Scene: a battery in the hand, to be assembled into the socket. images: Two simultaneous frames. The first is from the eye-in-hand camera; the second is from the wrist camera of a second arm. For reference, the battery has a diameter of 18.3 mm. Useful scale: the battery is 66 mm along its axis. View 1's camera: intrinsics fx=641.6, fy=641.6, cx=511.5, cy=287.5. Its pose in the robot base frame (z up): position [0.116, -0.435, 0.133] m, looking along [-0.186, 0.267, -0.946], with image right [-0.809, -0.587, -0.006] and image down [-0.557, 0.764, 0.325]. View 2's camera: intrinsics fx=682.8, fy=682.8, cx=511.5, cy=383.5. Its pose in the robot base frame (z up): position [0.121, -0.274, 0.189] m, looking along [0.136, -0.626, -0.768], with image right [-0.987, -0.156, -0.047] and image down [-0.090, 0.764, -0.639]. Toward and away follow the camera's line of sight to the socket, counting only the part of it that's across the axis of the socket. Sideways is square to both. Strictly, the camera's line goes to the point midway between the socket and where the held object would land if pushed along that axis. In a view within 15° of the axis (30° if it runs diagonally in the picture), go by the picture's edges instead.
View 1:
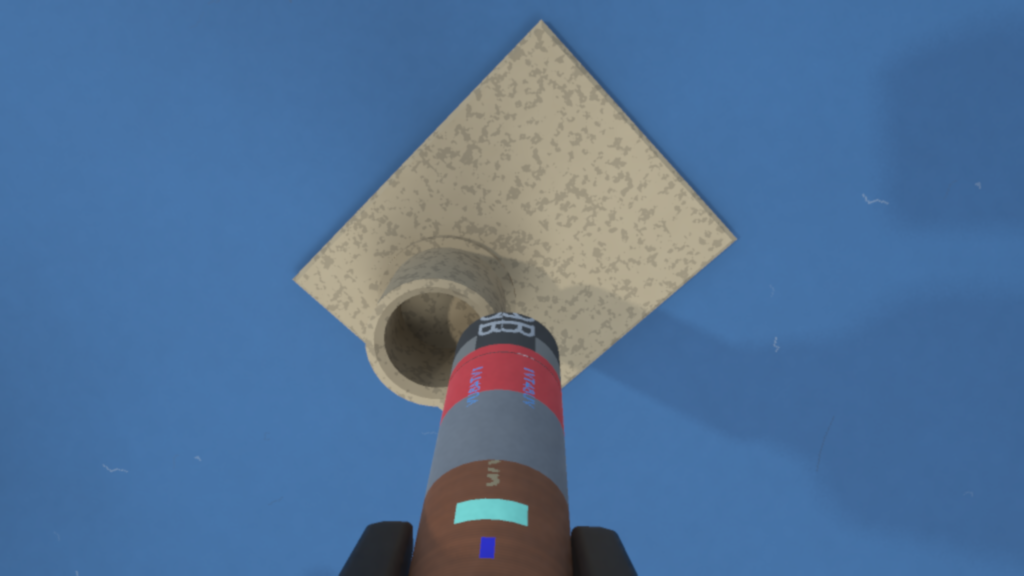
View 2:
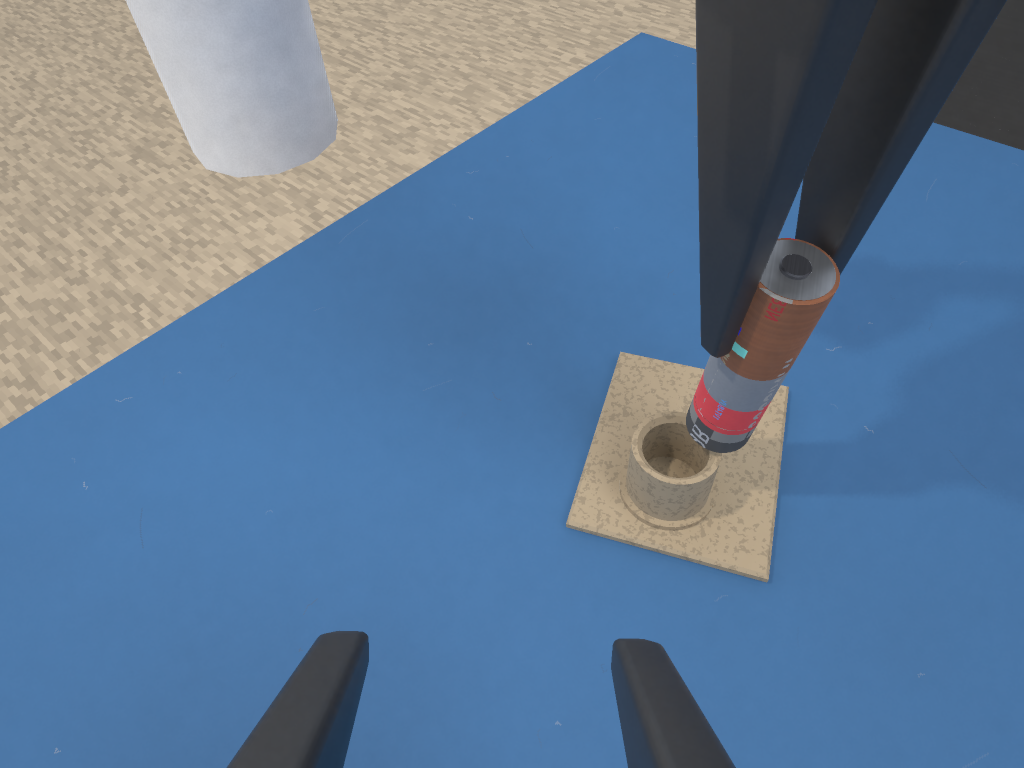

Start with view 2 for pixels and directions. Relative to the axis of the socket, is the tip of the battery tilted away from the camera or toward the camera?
Away
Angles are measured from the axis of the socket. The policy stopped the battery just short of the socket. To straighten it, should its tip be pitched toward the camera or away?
Its tip should be pitched toward the camera.
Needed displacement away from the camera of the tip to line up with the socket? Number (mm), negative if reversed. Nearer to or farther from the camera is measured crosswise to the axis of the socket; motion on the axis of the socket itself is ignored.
-9.2
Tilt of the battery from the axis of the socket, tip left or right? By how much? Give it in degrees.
Left, 4.4°
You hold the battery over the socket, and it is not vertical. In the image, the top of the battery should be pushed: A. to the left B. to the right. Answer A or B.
A
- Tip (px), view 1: (507, 356)
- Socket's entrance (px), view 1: (434, 344)
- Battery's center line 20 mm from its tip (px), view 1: (502, 429)
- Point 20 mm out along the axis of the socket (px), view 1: (418, 399)
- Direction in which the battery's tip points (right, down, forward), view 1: [0.03, -0.44, 0.90]
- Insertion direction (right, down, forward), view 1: [0.01, -0.33, 0.95]
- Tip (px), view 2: (718, 424)
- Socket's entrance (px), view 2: (676, 446)
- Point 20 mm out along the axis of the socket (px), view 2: (686, 402)
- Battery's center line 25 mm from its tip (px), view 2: (741, 376)
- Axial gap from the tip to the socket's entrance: 2.9 mm
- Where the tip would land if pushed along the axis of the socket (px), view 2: (716, 430)
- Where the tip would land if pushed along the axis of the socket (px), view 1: (507, 350)
